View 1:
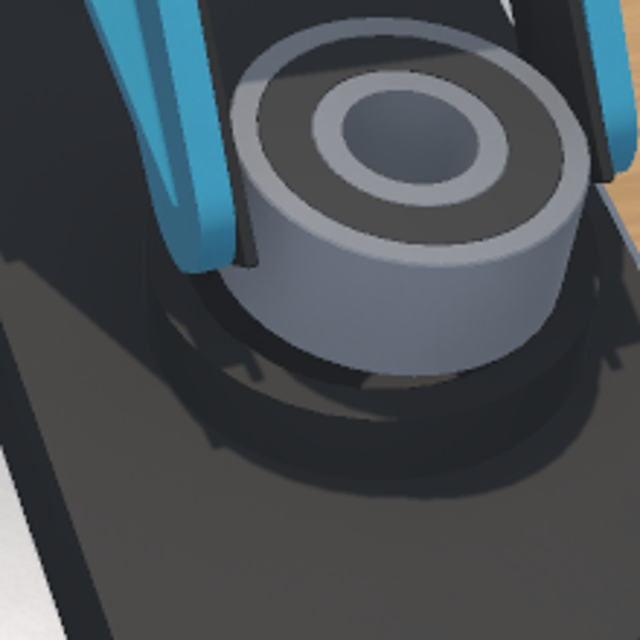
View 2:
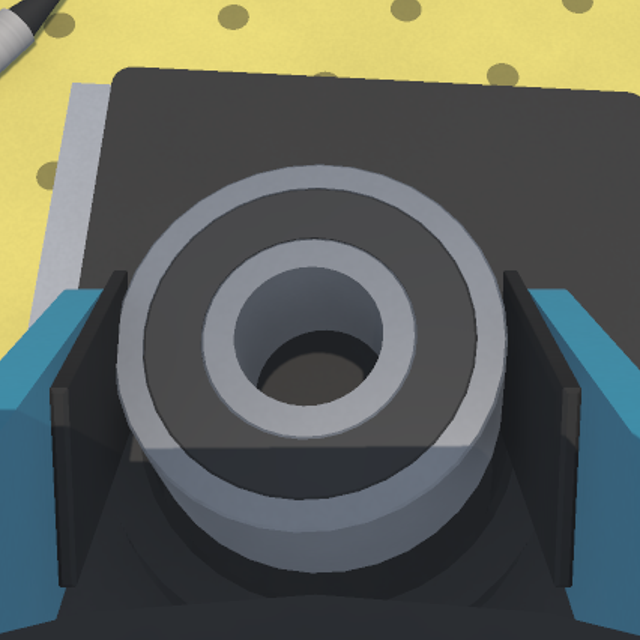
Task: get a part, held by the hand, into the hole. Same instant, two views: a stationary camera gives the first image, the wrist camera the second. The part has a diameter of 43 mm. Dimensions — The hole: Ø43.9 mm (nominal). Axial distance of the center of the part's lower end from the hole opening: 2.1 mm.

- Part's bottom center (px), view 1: (385, 246)
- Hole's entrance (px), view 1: (372, 248)
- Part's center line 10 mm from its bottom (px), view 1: (399, 186)
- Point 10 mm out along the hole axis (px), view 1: (379, 190)
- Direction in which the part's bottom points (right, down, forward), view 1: [-0.12, 0.73, 0.68]
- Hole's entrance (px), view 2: (328, 415)
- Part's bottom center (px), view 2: (322, 392)
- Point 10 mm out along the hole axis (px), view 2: (329, 385)
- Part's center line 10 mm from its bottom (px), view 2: (315, 362)
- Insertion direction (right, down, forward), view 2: [0.00, 0.48, 0.88]
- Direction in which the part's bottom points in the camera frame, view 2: [0.09, 0.47, 0.88]
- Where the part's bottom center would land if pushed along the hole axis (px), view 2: (322, 398)
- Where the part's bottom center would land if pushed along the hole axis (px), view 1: (384, 258)

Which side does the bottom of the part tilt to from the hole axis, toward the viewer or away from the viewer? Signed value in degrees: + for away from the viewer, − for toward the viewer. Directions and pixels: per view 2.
0

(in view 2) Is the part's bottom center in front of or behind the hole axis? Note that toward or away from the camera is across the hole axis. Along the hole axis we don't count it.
Behind

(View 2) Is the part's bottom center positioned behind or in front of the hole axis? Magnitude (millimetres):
Behind, 2.0 mm

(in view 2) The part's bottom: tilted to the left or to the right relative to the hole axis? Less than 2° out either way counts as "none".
Right

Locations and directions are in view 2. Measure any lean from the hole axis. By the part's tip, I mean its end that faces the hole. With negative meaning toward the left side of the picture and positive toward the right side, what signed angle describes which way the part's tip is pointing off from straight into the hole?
+5°

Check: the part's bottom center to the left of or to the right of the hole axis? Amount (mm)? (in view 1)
Right, 1.6 mm

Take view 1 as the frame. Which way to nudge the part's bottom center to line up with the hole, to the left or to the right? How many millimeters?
Left, 1.6 mm
